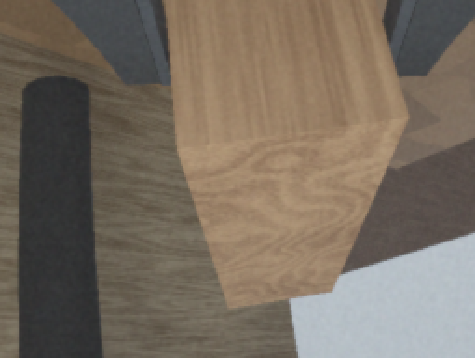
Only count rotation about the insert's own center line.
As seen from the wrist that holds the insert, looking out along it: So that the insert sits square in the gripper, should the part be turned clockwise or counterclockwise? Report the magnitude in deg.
7° clockwise

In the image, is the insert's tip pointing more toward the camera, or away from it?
away
